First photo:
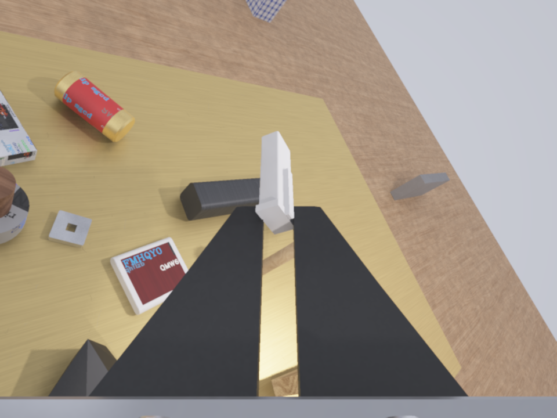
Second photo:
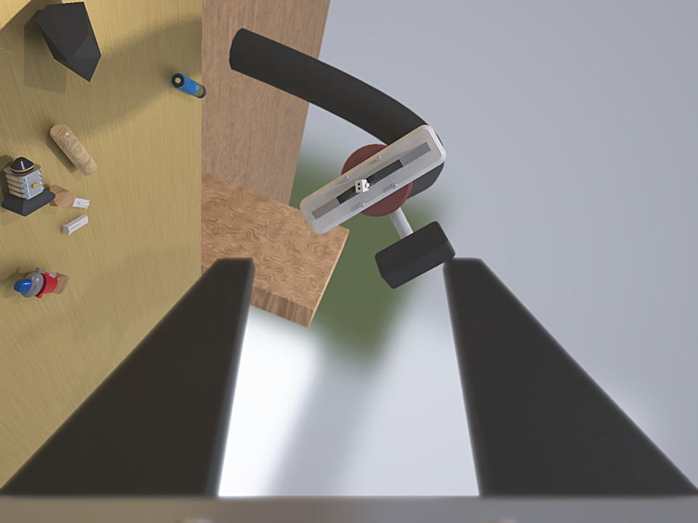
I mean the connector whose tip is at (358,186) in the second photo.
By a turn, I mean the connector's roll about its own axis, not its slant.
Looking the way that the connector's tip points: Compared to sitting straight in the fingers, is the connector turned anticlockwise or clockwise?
anticlockwise

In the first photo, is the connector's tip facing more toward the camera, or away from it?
away

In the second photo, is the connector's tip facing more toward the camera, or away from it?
toward
